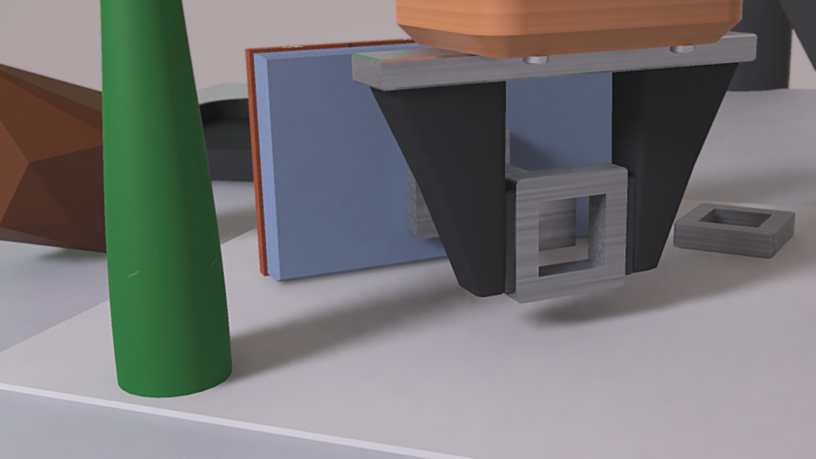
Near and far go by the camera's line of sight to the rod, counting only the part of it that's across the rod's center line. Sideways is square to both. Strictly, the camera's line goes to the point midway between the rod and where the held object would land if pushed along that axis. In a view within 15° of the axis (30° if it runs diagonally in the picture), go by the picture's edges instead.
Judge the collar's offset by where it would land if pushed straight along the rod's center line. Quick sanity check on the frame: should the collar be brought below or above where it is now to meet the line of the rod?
Above
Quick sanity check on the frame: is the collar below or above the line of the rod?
Below
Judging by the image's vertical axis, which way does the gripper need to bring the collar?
Up
